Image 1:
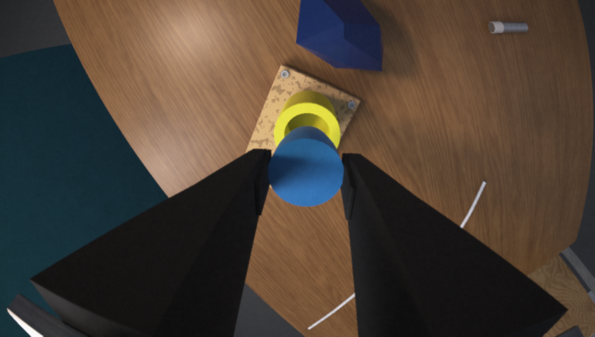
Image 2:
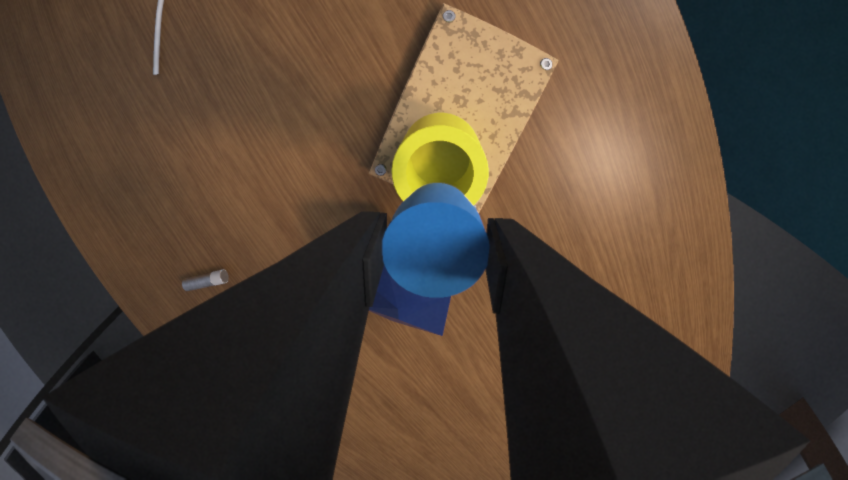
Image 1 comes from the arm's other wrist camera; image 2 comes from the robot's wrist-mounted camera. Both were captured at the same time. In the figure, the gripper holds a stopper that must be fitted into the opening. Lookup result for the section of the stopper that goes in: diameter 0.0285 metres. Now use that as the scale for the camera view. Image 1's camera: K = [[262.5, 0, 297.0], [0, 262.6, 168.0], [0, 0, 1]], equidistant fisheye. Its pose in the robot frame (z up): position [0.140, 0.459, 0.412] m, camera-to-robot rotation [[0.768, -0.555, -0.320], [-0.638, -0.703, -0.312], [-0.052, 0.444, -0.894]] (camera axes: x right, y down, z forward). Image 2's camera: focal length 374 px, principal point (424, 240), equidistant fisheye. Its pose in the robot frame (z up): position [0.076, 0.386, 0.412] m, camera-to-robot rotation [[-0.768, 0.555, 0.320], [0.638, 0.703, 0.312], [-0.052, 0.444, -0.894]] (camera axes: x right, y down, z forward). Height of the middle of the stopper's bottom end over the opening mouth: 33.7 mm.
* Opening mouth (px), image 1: (307, 135)
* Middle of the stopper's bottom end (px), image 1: (307, 148)
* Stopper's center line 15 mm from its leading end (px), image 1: (306, 161)
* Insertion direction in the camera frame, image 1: [0.05, -0.44, 0.89]
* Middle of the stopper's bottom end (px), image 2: (437, 215)
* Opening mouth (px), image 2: (440, 173)
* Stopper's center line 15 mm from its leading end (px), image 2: (436, 234)
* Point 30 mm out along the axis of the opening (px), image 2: (438, 197)
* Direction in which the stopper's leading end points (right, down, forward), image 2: [0.05, -0.44, 0.89]
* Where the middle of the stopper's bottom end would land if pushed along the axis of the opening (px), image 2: (438, 184)
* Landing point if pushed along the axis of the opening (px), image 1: (308, 127)
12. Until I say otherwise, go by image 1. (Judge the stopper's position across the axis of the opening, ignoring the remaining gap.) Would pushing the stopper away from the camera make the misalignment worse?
No
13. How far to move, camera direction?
5.0 mm away from the camera.
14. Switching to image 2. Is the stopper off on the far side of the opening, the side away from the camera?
Yes
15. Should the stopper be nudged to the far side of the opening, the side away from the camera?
No
